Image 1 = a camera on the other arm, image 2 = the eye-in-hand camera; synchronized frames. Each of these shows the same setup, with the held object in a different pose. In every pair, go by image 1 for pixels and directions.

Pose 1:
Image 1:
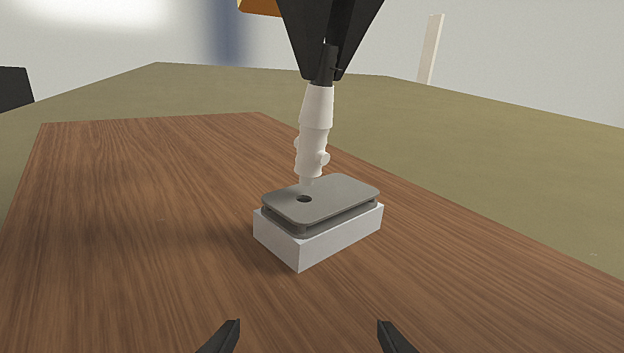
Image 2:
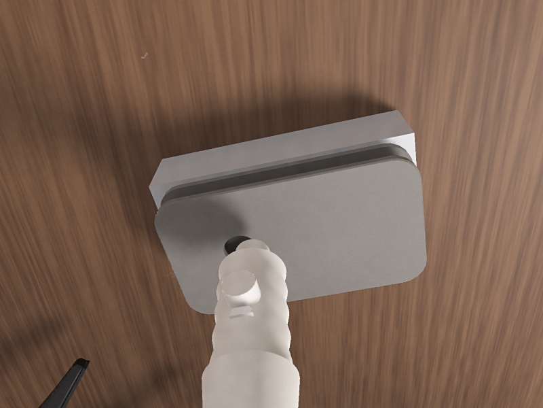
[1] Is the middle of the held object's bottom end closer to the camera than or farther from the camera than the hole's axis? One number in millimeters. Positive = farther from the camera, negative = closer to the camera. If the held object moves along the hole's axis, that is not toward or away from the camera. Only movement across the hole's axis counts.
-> 6.5

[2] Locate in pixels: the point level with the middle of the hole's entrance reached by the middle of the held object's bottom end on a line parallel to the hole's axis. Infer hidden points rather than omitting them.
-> (305, 194)

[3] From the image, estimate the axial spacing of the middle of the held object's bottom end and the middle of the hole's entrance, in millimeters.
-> 8.0 mm

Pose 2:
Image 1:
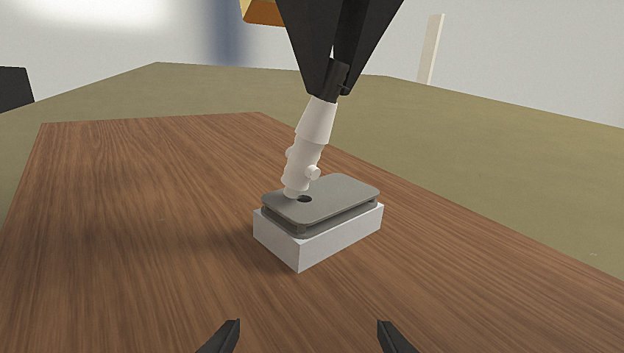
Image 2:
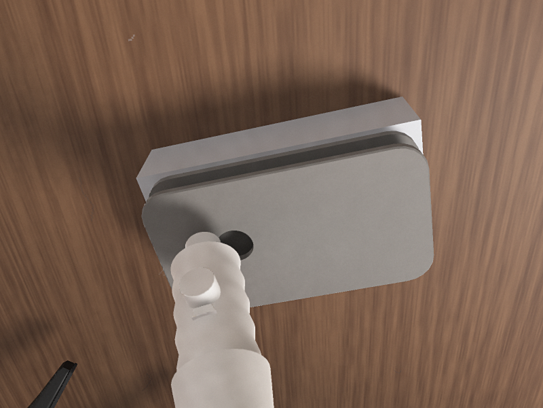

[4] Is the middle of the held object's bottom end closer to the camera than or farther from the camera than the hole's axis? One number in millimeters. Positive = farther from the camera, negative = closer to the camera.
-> -1.6

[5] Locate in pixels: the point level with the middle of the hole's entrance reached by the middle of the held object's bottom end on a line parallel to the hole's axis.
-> (290, 199)

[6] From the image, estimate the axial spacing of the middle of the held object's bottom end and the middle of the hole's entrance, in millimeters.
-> 3.1 mm

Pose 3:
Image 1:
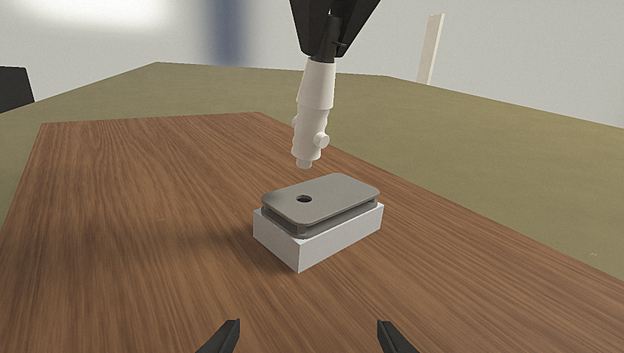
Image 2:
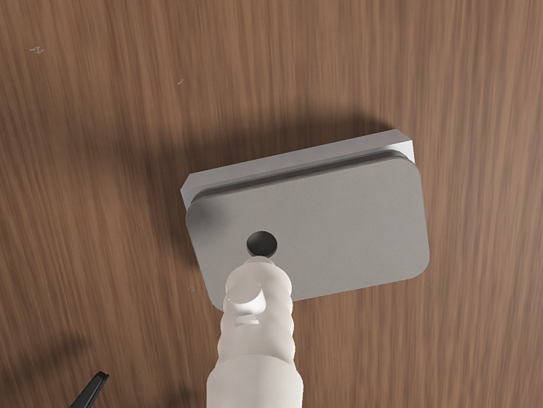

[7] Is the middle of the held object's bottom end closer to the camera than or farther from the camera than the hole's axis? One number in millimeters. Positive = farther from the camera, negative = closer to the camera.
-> 2.3

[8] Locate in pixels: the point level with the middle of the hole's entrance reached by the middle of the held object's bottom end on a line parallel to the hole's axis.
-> (301, 196)

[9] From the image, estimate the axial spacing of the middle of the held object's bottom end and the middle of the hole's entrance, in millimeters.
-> 21.3 mm
